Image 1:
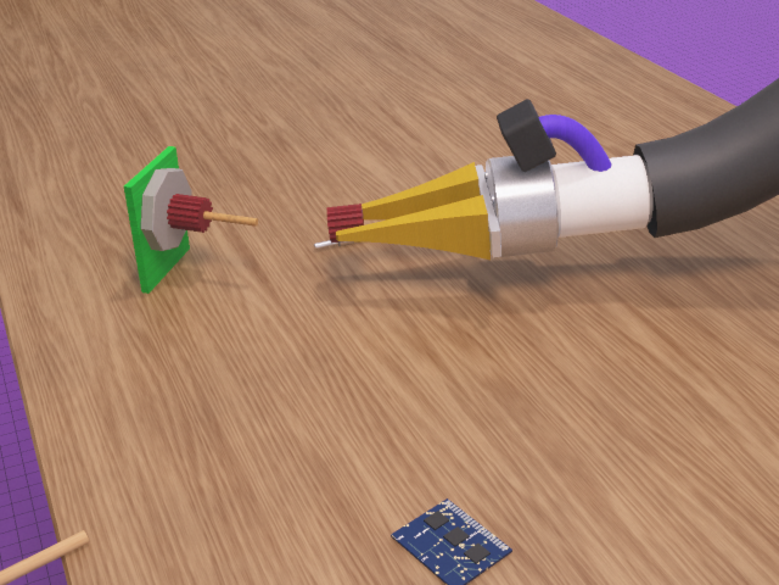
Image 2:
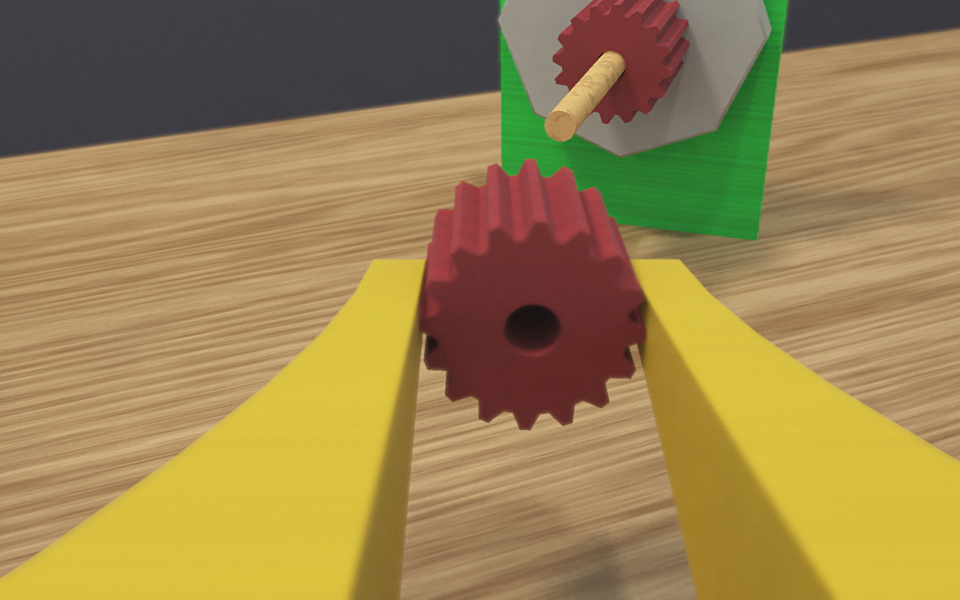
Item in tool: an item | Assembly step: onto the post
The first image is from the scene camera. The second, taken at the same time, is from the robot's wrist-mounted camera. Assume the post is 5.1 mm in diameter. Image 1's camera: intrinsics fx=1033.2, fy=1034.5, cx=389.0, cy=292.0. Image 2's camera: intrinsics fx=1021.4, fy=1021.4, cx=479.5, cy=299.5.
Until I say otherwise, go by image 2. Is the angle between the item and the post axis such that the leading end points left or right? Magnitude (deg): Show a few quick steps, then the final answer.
Leading end at (523, 251)
20 mm back along its center line: (531, 322)
If it were straight, that would be at (466, 332)
The difference has a component of 62.1 px right
At about 9.47 px/mm, that's 62.1 / 9.47 = 6.6 mm
Its tail end leans asin(6.6 / 20) = 19° that way, so its leading end points left
Final answer: Left, 19°

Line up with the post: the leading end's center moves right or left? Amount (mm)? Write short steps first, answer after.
Leading end at (523, 251), post at (559, 126)
Gap along the axis ≈ 46.3 mm
Pushed straight on, it lands at (610, 129)
Its miss has a component of 51.1 px right
Scale that way ≈ 6.22 px/mm
Offset = 51.1 / 6.22 = 8.2 mm
Final answer: Left, 8.2 mm

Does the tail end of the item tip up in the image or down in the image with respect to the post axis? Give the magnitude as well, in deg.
Up, 5°

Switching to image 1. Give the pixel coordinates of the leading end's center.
(328, 225)

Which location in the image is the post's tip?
(256, 222)

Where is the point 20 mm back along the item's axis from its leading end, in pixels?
(360, 221)

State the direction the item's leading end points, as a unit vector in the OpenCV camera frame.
[-0.99, 0.11, 0.02]

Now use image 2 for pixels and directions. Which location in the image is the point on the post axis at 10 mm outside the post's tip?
(542, 146)

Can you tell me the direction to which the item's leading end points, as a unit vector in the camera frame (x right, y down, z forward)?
[0.00, -0.40, 0.92]

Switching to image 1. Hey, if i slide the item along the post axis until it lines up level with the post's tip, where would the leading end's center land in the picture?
(261, 216)

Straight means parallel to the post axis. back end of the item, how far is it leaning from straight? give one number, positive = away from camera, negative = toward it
+14°

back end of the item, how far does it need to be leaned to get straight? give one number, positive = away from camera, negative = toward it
-14°
